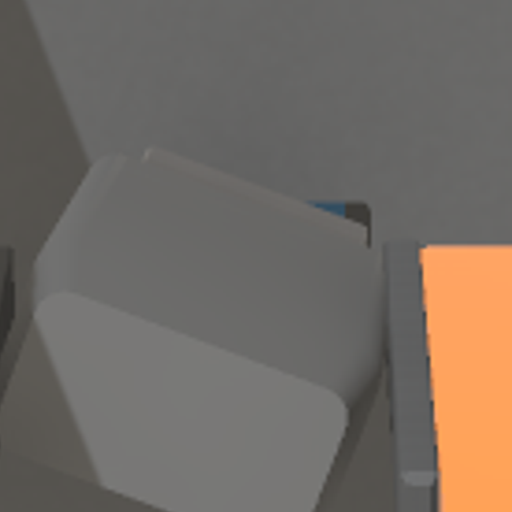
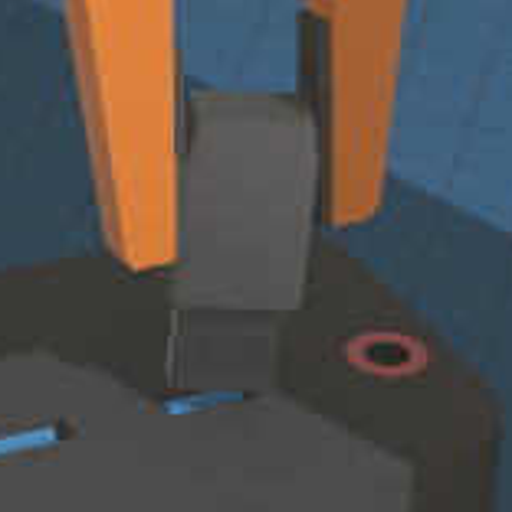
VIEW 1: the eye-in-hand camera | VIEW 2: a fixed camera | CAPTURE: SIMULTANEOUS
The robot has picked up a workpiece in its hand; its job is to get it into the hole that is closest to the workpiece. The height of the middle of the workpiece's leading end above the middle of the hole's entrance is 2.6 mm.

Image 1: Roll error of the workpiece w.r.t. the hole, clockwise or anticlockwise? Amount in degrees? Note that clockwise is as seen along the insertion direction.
Clockwise, 21 deg
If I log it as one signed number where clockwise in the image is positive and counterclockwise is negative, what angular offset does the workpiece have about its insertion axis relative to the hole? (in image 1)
21°
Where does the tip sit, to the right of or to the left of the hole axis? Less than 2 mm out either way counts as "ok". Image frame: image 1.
ok
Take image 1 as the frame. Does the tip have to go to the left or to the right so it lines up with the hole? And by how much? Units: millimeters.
Right, 0.3 mm
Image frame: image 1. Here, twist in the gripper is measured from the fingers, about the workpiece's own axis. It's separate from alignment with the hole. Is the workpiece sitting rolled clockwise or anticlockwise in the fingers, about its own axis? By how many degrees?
Clockwise, 21 deg
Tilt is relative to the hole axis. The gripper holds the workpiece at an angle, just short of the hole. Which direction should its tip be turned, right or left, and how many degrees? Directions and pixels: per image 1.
Left, 3 degrees
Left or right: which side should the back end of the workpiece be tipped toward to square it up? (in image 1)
Right
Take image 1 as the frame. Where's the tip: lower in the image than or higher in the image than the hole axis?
Higher
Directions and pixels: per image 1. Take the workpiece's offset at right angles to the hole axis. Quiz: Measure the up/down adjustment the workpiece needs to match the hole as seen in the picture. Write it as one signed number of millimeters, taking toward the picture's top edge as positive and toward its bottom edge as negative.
-1.9 mm
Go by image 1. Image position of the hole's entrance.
(252, 248)
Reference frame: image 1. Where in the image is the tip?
(245, 224)
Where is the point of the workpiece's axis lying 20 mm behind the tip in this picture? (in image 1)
(207, 323)
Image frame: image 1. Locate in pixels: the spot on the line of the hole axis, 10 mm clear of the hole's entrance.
(245, 296)
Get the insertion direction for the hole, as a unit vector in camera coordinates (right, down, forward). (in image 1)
[-0.01, -0.22, 0.98]
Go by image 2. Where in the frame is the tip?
(218, 382)
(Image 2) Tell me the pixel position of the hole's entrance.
(207, 394)
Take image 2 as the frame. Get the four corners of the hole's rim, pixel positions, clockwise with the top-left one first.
(151, 394), (245, 373), (264, 394), (170, 415)
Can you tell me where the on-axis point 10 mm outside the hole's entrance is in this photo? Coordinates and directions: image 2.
(212, 320)
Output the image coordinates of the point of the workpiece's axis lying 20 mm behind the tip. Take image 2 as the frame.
(237, 230)
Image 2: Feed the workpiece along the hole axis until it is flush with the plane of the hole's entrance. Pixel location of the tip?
(217, 402)
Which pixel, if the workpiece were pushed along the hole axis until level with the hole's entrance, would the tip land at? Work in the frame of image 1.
(246, 212)
